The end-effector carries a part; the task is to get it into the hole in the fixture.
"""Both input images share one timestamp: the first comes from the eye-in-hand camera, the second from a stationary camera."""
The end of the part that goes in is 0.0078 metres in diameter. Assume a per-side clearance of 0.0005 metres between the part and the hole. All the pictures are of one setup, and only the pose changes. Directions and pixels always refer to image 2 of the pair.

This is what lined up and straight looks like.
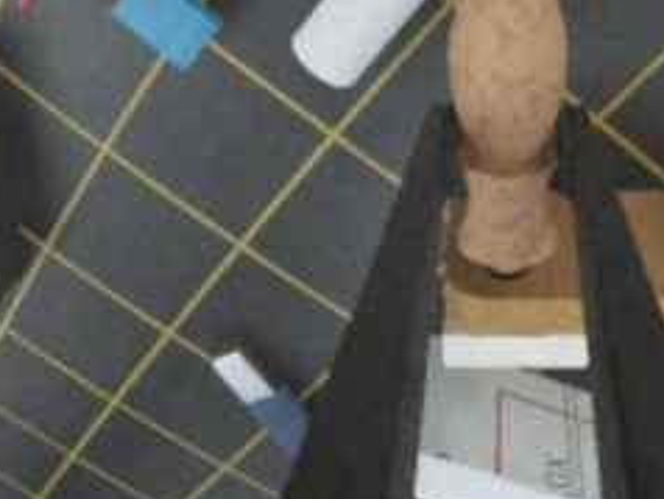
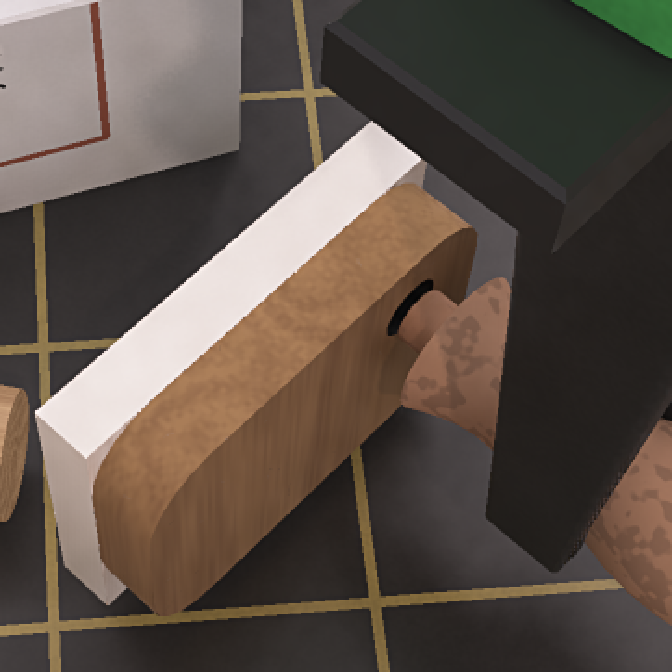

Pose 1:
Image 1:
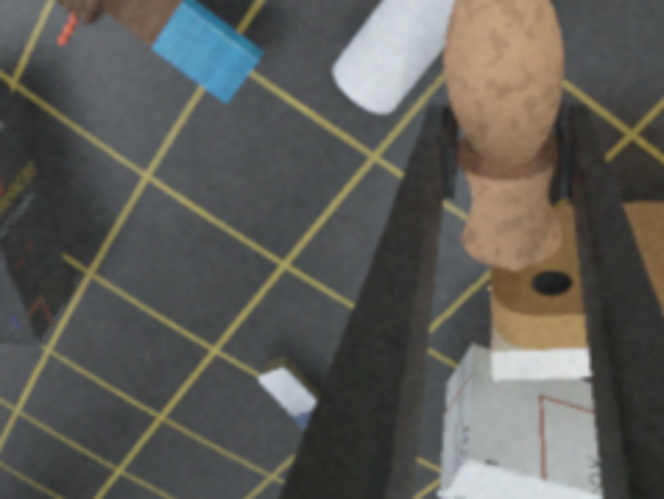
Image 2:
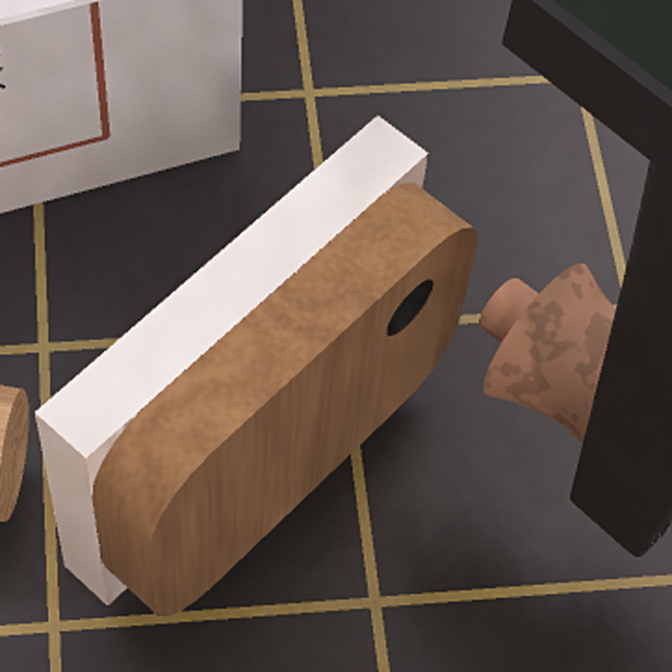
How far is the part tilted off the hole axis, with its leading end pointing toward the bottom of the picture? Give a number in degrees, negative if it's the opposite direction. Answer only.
1
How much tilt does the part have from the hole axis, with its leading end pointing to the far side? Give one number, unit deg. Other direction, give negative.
2
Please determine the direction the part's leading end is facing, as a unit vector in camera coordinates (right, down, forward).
[-0.73, -0.59, 0.35]
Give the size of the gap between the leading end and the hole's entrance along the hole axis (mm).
7.8 mm

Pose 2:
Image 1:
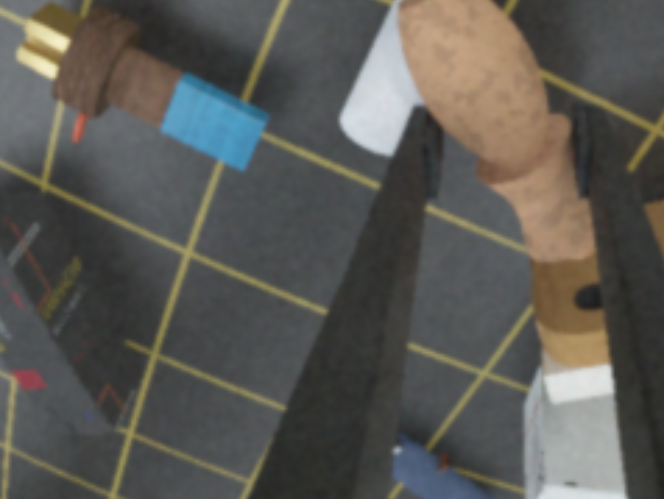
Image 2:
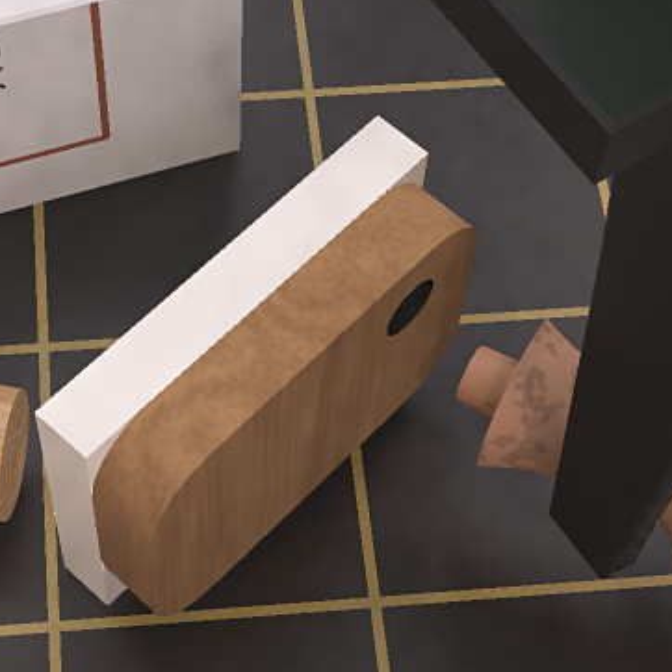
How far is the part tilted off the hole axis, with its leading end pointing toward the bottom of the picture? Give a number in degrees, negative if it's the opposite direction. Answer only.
14
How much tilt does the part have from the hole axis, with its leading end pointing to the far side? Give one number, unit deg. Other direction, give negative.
-7
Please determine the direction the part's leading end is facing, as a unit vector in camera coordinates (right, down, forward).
[-0.88, -0.42, 0.22]
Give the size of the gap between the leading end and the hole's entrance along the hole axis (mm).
10.4 mm

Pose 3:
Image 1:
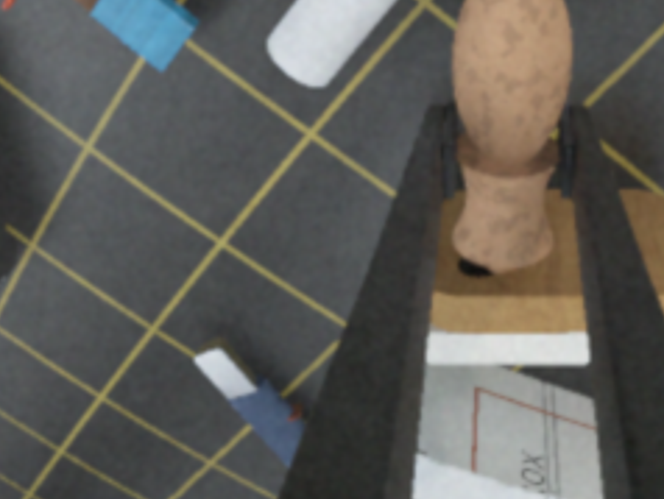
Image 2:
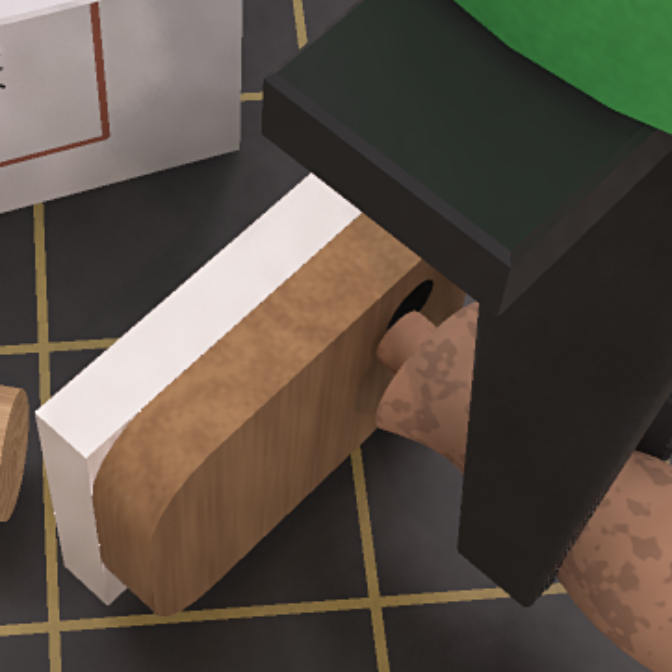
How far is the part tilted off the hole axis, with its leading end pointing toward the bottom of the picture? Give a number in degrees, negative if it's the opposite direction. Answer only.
-2
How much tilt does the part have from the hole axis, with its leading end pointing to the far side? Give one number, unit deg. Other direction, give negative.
1
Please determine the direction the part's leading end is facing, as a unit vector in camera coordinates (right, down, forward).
[-0.69, -0.64, 0.33]
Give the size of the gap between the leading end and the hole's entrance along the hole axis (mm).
1.8 mm

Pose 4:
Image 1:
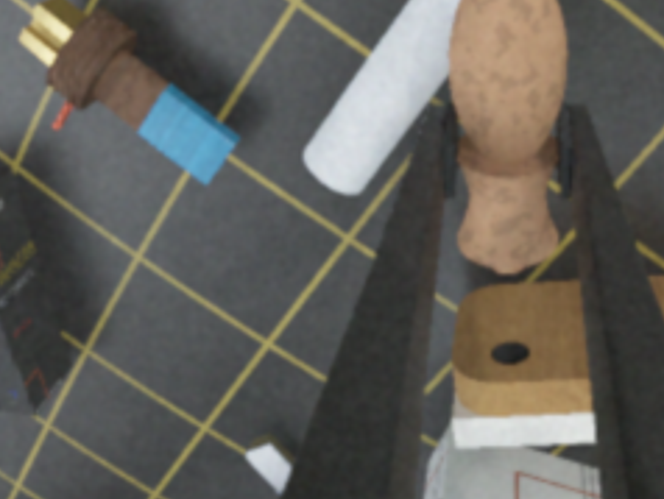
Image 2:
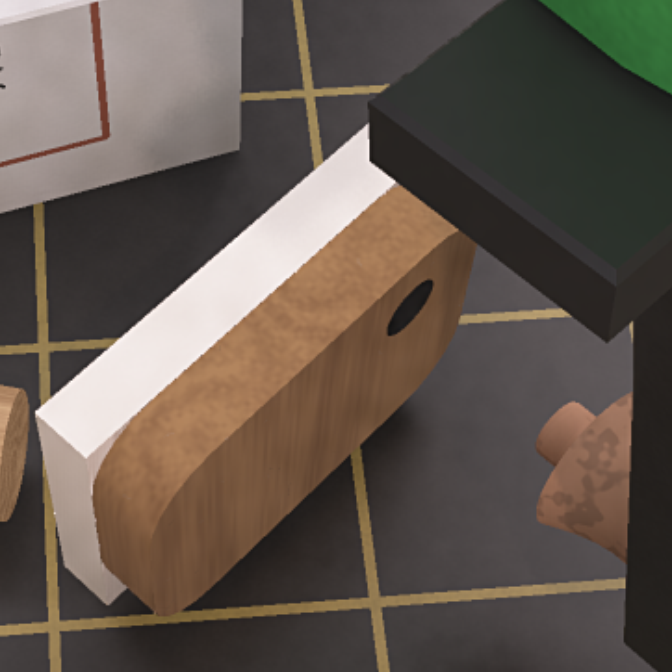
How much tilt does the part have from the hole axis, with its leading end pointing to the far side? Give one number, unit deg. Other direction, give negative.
8
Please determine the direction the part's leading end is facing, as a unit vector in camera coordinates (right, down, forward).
[-0.67, -0.60, 0.44]
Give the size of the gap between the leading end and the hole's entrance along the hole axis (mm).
24.4 mm
